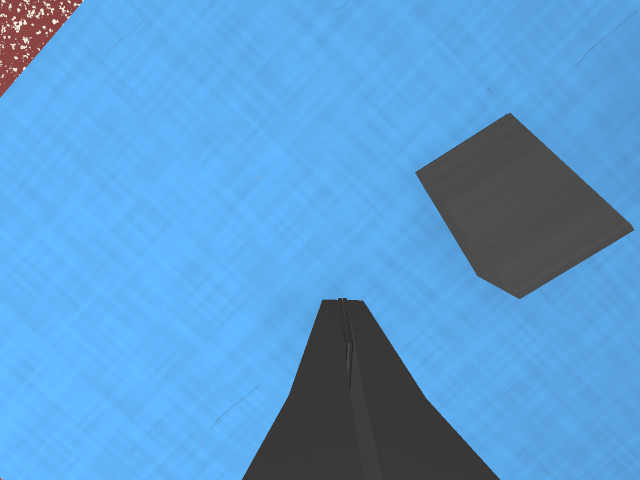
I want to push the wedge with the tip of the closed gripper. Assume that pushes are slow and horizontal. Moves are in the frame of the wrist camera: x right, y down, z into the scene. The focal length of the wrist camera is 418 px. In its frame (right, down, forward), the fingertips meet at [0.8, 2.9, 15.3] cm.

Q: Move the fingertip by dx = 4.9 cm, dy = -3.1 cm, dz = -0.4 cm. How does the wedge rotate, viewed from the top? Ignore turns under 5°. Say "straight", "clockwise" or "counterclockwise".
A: straight

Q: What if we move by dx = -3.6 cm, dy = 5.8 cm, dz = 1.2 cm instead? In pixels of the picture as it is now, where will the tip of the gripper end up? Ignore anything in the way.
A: [247, 459]

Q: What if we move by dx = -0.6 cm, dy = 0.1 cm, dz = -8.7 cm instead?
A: [333, 426]

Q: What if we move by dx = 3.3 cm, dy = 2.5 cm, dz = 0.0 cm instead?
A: [431, 386]
